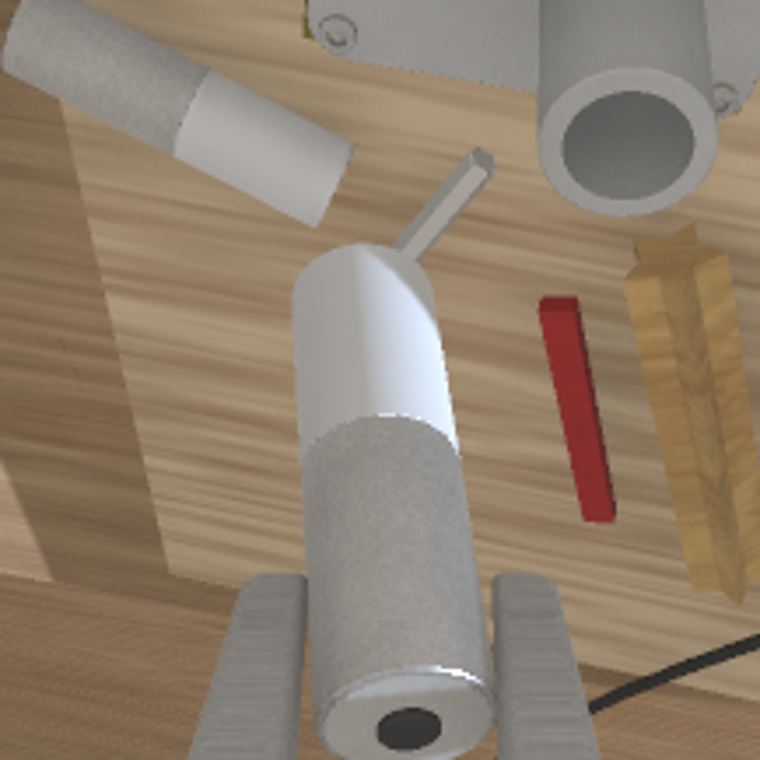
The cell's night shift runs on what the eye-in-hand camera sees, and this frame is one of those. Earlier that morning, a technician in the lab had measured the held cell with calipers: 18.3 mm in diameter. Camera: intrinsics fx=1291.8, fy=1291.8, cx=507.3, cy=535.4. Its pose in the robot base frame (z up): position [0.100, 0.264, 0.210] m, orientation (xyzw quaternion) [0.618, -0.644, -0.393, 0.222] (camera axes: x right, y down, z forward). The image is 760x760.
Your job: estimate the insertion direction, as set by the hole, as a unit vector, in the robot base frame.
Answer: [0.06, 0.17, -0.98]
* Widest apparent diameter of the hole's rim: 133 px
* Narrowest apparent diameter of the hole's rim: 108 px
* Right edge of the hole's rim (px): (693,150)
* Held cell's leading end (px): (362,299)
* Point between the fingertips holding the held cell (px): (400,585)
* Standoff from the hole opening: 31.7 mm
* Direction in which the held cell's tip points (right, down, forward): [-0.14, -0.76, 0.64]
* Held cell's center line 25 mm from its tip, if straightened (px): (344,448)
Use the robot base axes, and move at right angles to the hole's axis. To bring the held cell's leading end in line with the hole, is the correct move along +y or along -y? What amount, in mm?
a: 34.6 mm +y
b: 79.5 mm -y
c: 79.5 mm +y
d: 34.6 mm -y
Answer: d
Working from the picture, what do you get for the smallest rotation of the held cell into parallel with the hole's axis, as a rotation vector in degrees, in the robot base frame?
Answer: [-10, -3, -1]
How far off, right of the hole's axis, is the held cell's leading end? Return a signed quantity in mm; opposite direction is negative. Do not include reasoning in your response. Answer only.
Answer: -35.5
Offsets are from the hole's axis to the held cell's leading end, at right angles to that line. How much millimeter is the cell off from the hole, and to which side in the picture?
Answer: 35.5 mm to the left
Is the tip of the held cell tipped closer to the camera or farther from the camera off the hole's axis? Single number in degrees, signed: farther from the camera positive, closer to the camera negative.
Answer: 5.1
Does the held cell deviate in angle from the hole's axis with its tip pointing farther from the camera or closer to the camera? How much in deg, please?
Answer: 5.1 degrees farther
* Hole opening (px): (628,148)
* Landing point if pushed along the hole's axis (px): (381,143)
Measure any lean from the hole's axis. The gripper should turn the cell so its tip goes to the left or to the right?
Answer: So the tip goes to the right.
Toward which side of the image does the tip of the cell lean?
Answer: Left
